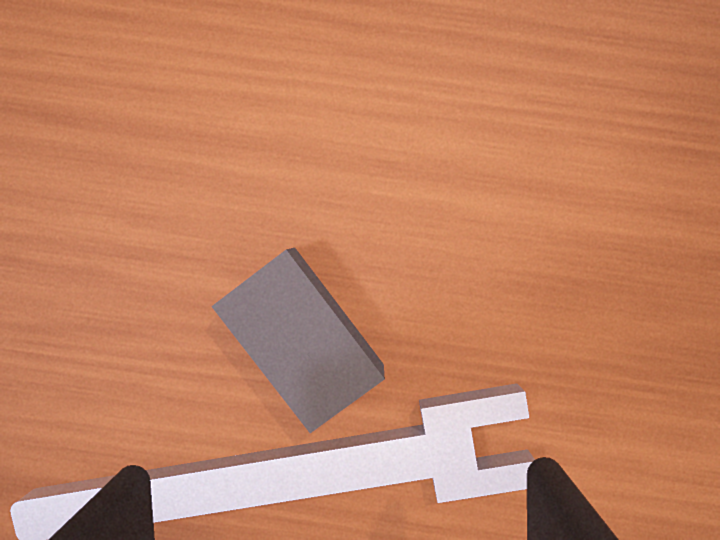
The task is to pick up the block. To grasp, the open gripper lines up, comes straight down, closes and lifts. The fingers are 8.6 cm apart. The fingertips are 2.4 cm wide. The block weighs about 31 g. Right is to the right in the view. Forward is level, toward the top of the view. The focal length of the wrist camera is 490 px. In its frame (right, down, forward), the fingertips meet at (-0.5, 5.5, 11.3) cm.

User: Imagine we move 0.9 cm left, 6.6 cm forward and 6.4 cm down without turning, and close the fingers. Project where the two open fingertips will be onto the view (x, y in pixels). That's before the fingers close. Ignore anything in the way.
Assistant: (201, 227) and (446, 219)

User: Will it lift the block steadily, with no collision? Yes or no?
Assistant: No
